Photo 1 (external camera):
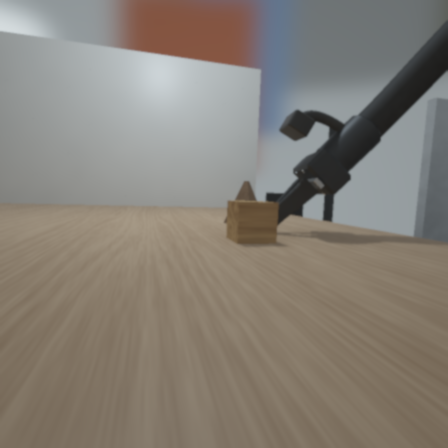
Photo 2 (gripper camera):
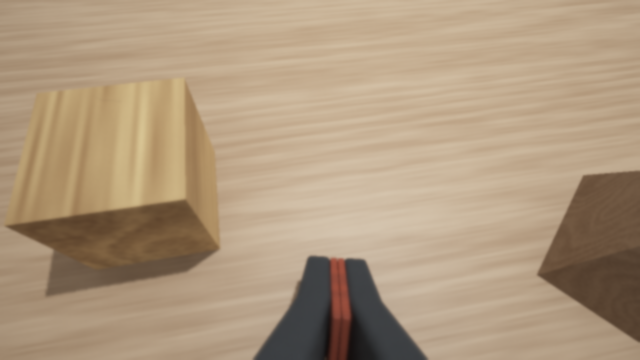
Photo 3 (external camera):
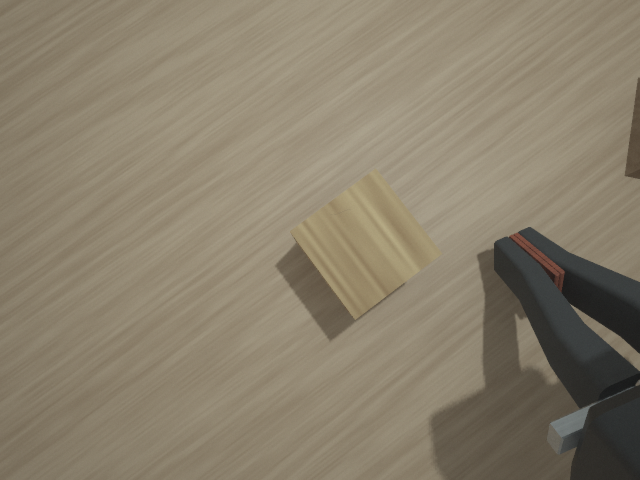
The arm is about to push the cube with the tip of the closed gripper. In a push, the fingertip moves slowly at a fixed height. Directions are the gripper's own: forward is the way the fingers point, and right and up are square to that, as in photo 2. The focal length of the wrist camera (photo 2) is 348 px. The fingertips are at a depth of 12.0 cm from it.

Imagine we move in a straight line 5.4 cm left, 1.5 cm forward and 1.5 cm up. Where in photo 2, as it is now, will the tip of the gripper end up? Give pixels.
[192, 217]

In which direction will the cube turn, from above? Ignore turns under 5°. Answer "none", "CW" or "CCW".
CW
